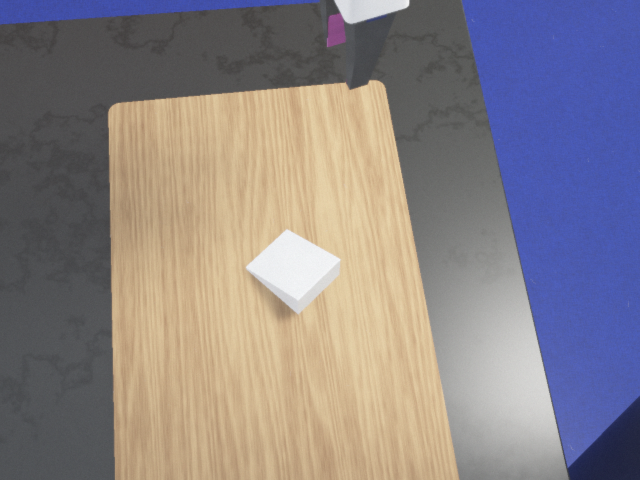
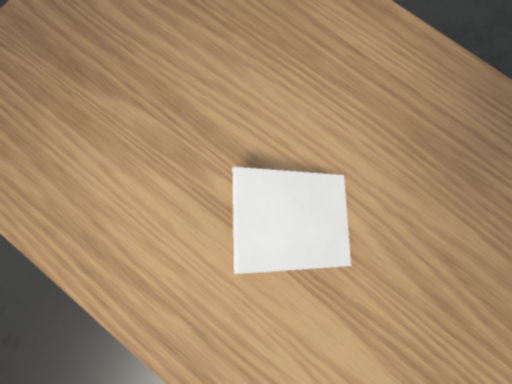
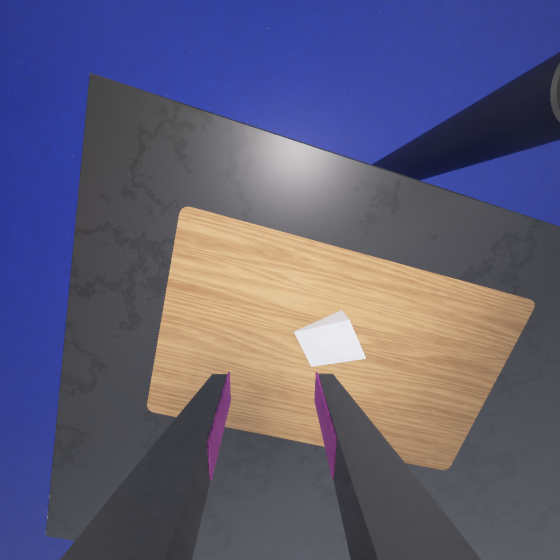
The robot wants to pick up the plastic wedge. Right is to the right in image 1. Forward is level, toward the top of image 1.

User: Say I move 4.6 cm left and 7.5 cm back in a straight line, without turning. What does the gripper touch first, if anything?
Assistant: Nothing
